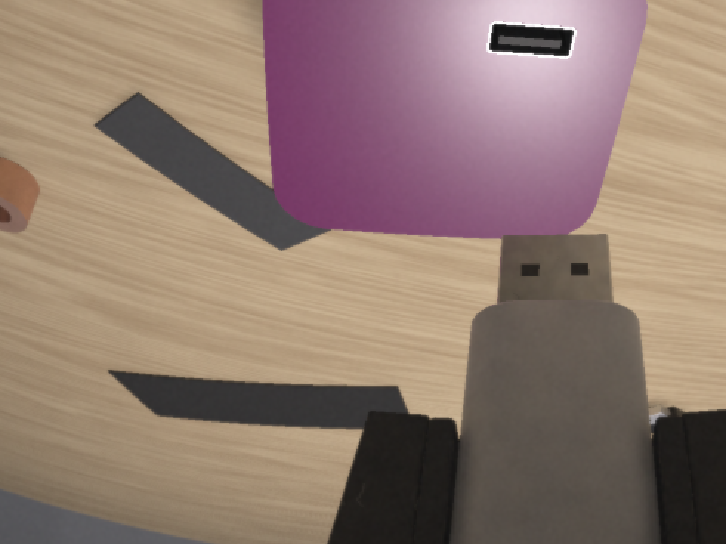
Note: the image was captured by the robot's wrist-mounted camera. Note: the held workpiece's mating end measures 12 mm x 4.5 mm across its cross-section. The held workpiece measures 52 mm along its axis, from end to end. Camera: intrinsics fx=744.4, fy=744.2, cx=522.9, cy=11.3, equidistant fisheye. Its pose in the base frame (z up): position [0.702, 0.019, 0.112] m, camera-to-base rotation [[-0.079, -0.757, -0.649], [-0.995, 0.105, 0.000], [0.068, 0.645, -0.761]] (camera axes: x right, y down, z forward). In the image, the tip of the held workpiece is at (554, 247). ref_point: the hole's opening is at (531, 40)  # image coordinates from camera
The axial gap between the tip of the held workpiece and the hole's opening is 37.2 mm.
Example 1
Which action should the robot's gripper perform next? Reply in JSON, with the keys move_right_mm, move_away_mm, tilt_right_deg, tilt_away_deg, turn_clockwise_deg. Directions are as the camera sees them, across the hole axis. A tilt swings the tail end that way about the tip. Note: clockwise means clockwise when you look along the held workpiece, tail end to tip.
{"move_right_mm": 2.0, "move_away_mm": -4.6, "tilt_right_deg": 7, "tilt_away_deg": 3, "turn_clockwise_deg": 10}
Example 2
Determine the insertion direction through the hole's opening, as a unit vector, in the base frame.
[-0.18, 0.04, -0.98]
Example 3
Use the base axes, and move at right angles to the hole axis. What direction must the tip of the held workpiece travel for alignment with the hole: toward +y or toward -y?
-y
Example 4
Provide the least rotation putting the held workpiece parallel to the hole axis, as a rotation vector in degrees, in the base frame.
[7, -3, -1]
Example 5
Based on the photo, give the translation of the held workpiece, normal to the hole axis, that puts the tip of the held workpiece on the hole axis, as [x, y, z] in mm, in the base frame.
[4.7, -1.7, -0.9]
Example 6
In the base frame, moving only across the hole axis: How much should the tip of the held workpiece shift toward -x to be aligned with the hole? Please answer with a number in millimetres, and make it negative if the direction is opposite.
-5
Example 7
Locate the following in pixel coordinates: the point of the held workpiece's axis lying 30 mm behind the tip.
(555, 482)
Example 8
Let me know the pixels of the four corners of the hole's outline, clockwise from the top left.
(492, 22), (574, 29), (568, 56), (488, 50)
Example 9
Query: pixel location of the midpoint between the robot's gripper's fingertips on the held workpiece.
(555, 445)
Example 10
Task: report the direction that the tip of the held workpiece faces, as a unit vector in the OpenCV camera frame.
[0.03, -0.46, 0.89]
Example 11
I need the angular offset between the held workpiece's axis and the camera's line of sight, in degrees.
45°
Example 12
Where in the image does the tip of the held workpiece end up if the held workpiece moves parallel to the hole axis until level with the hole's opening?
(523, 67)
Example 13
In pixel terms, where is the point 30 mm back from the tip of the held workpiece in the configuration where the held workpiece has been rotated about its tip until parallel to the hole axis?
(597, 485)
